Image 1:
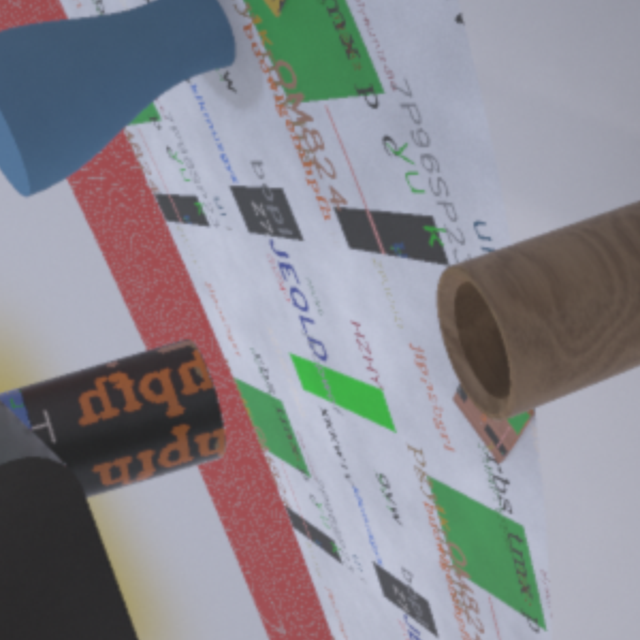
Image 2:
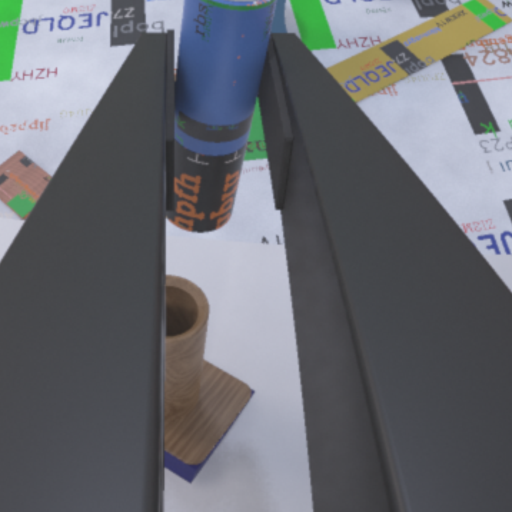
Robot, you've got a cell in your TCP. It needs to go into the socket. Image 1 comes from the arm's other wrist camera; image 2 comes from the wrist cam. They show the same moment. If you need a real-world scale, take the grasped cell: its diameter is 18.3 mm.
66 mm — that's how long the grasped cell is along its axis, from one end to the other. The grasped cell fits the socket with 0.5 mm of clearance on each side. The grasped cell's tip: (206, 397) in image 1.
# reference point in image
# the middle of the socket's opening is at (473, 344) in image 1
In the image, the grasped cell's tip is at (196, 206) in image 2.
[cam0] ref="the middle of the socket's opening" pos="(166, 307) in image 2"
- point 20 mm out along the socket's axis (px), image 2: (168, 265)
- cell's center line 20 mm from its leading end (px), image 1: (78, 435)
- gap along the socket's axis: 0.0443 m
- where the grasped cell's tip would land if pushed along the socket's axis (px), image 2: (188, 307)
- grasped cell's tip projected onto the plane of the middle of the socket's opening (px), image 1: (466, 305)
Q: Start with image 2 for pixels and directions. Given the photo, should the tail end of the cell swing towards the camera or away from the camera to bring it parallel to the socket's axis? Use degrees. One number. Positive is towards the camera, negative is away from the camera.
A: -0.9
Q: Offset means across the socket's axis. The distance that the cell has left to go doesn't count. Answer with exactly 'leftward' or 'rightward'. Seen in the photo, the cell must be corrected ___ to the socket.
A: leftward
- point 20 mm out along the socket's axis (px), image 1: (362, 384)
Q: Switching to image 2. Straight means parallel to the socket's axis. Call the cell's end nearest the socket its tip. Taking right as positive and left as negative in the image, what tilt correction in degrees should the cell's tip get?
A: 3.4°
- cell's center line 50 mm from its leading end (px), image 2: (223, 43)
